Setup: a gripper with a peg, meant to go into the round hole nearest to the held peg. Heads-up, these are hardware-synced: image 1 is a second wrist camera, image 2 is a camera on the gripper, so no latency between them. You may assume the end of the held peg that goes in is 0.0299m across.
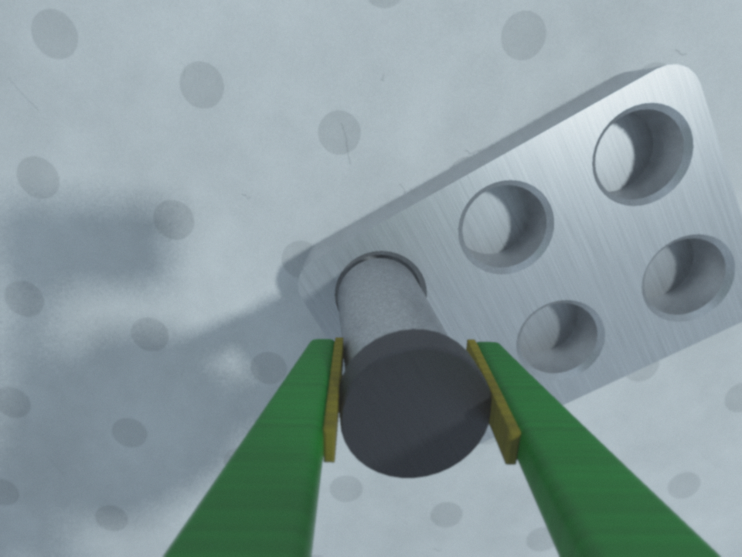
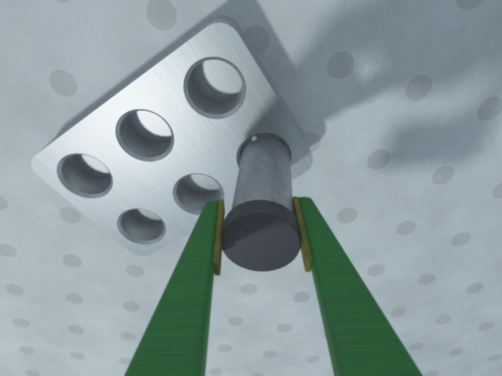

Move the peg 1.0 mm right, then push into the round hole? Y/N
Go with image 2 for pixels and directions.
No. That move goes the wrong way. Swing the peg's tail end 5.0° right, pivoting on its tip. Shift the peg 1.0 mm left. Then push it straight in.
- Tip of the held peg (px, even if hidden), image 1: (378, 296)
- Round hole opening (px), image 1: (380, 295)
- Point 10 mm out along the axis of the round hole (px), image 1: (381, 305)
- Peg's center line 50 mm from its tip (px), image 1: (399, 363)
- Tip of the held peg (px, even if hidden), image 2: (265, 159)
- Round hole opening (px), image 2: (263, 158)
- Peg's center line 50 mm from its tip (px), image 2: (262, 209)
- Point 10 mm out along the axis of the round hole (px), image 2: (264, 166)
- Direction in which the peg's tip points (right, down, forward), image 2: [0.07, -0.56, 0.82]
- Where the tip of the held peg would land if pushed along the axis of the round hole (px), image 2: (265, 158)
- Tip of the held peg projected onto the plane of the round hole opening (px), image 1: (378, 294)
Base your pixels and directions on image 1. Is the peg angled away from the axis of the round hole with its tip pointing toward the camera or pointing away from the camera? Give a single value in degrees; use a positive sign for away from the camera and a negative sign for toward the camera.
-0.9
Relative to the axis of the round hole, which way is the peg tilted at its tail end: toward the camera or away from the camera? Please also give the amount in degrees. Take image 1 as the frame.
Away, 0.9°
